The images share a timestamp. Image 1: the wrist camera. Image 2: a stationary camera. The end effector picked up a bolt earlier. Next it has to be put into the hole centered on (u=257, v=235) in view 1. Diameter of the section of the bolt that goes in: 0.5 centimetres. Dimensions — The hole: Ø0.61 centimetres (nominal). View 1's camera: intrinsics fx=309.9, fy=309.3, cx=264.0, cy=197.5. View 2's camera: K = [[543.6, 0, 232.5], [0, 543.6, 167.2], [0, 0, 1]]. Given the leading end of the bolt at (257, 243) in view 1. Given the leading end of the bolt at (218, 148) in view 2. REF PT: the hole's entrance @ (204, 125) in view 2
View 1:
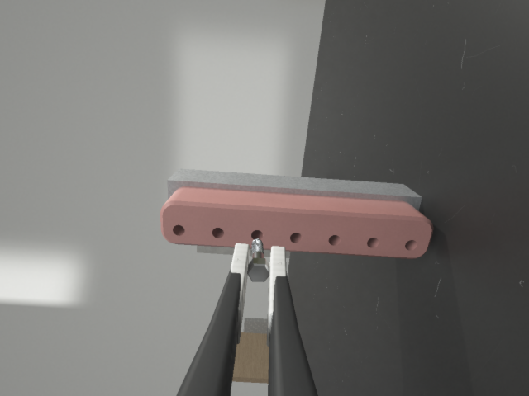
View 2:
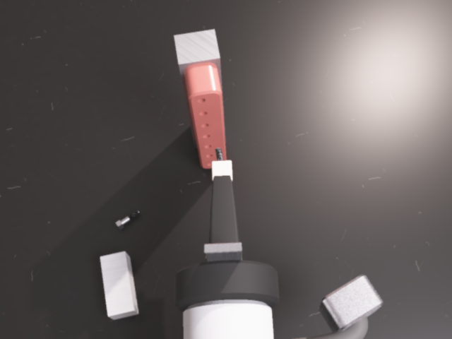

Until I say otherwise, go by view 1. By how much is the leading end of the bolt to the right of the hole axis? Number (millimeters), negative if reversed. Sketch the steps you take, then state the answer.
Leading end at (257, 243), hole at (257, 235)
Gap along the axis ≈ 21.8 mm
Pushed straight in, it lands at (258, 222)
Its miss has a component of 0.6 px to the right
Scale that way ≈ 1.99 px/mm
Offset = 0.6 / 1.99 = 0.3 mm
Answer: 0.3
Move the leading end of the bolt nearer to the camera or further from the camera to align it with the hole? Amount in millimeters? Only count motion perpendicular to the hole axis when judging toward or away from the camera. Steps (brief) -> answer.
View 1: leading end at (257, 243), hole at (257, 235)
View 2: leading end at (218, 148), hole at (204, 125)
Let g be the gap along the axis, d the offset away from view 1's camera, and s the offset to the right in view 1
s ≈ 0.3 mm
In view 1 it looks 3.6 mm out along the axis: 0.45 g + 0.89 d = 3.6
In view 2 it looks 19.5 mm out along the axis: 0.89 g + 0.46 s = 19.5
Solving: g = 21.8 mm, d = -7.0 mm
Answer: 7.0 mm further
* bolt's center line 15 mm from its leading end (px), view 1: (258, 262)
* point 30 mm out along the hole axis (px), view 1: (255, 268)
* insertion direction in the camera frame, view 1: [0.00, -0.34, 0.94]
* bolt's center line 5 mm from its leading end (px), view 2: (219, 154)
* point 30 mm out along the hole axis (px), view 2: (210, 159)
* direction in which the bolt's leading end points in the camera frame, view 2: [-0.17, -0.93, 0.34]
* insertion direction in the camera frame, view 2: [-0.17, -0.91, 0.38]
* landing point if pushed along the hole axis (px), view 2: (213, 124)
